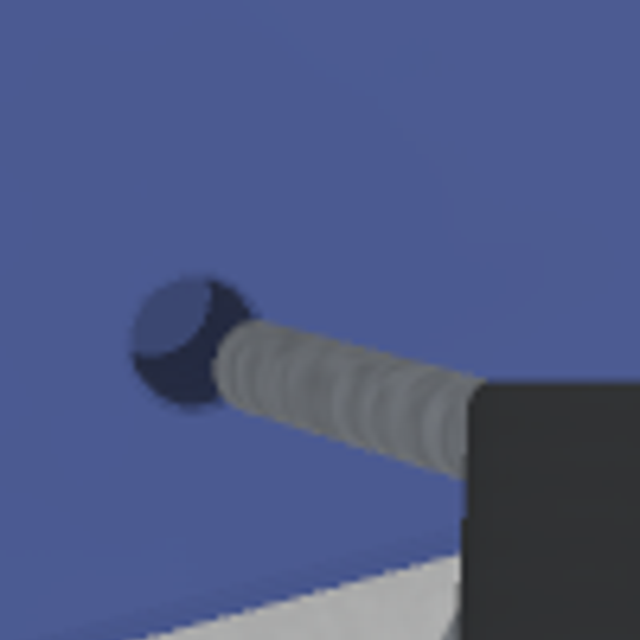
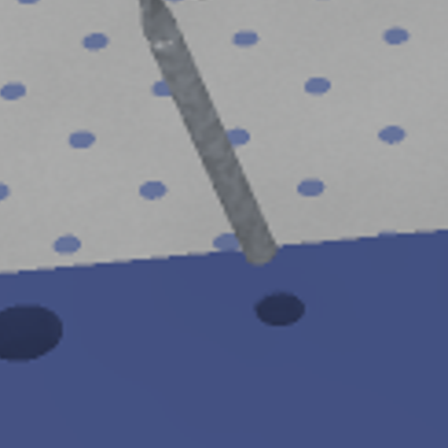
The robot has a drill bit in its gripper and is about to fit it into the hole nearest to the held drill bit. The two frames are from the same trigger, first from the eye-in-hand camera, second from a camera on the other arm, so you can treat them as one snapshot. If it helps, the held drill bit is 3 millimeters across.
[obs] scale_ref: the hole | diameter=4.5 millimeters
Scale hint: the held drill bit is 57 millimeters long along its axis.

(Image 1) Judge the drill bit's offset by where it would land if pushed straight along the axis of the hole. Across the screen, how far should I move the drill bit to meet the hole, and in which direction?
1.2 mm to the left

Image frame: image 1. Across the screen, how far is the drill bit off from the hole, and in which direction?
1.2 mm to the right

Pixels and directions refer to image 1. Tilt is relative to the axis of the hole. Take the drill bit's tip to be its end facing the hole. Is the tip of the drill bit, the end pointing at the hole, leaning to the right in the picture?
No
